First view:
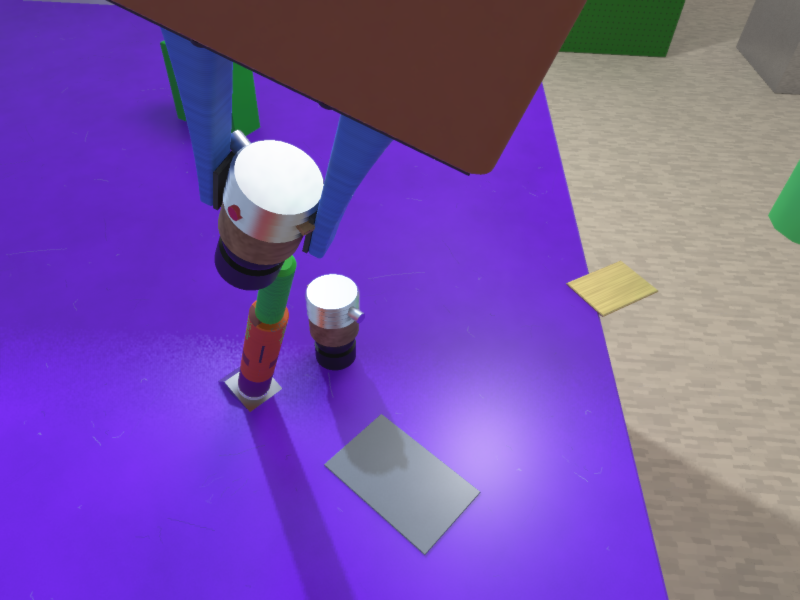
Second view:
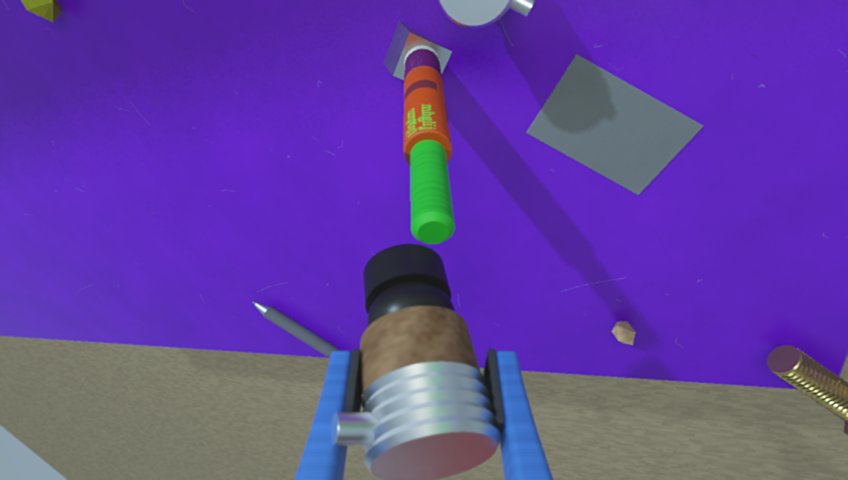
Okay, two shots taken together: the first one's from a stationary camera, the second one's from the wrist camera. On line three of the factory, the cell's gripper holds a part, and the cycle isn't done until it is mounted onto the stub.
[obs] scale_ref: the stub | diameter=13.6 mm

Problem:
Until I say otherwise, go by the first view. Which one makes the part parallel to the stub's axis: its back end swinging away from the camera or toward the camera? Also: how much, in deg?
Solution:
away, 3°
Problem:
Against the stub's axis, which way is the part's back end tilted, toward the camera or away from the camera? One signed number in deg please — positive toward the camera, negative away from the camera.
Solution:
3
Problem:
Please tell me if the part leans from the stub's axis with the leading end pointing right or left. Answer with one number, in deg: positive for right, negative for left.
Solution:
-7
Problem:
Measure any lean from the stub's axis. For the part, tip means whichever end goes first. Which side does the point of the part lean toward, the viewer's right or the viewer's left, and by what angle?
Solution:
The viewer's left, 7°
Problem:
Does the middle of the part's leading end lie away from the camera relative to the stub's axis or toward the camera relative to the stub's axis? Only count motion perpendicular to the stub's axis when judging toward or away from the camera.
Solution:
toward
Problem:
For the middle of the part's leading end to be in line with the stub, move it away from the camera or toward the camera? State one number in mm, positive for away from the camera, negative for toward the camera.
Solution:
7
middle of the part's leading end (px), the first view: (247, 261)
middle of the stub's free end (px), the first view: (280, 260)
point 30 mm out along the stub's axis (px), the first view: (290, 215)
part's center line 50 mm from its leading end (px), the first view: (276, 187)
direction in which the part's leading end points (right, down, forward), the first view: [-0.38, 0.42, 0.82]
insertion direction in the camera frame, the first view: [-0.27, 0.49, 0.83]
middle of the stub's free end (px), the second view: (433, 232)
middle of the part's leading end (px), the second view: (403, 272)
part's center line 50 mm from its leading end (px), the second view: (430, 433)
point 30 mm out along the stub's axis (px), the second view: (438, 312)
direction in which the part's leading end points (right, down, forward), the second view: [-0.16, -0.69, 0.71]
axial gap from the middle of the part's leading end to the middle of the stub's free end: 6 mm
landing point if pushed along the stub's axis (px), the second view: (403, 259)
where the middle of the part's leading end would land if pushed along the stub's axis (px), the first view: (246, 269)
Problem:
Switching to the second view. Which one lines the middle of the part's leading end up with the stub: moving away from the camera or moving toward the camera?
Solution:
toward
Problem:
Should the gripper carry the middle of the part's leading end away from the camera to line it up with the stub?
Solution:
no
